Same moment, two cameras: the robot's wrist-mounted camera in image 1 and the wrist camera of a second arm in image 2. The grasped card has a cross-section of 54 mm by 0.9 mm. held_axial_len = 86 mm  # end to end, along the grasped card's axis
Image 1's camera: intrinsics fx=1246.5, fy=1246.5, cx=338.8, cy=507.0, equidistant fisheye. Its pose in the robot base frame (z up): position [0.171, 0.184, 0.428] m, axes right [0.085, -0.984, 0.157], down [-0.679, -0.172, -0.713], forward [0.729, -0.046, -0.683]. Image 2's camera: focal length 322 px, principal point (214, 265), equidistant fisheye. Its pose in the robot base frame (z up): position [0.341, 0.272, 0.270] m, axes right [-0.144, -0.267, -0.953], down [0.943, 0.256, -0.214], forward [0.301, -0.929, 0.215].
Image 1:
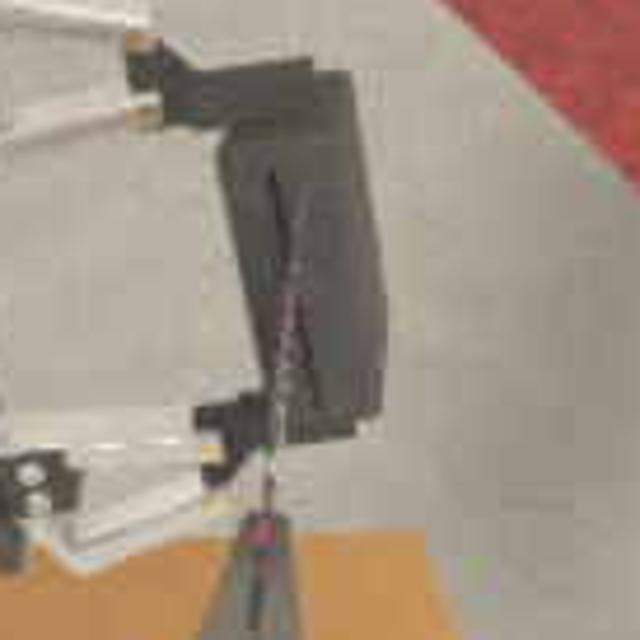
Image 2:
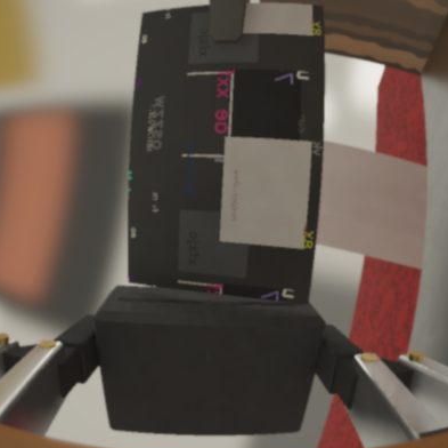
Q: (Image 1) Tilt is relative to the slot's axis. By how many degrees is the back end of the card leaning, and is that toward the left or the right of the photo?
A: 2°, toward the right.
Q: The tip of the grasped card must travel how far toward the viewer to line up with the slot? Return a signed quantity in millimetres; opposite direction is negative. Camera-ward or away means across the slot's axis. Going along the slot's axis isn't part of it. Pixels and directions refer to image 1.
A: 0.0
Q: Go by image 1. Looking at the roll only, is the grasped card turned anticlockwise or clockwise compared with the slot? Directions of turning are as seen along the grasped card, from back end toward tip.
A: clockwise
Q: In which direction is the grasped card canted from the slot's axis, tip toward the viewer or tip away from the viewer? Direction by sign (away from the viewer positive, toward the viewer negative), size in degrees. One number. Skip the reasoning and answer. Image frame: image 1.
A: 1
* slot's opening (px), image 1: (294, 297)
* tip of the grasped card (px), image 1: (293, 304)
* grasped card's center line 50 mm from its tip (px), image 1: (275, 446)
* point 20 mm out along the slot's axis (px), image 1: (284, 347)
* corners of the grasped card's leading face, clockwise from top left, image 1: (303, 185), (307, 185), (285, 411), (280, 411)
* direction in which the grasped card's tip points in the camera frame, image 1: [0.03, -0.60, 0.80]
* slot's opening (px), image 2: (213, 302)
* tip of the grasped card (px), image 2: (213, 293)
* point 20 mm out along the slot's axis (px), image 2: (217, 234)
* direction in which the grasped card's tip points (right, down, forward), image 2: [-0.05, 0.97, 0.24]
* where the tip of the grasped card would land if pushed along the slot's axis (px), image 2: (213, 302)
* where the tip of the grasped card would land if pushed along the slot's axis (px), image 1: (294, 297)
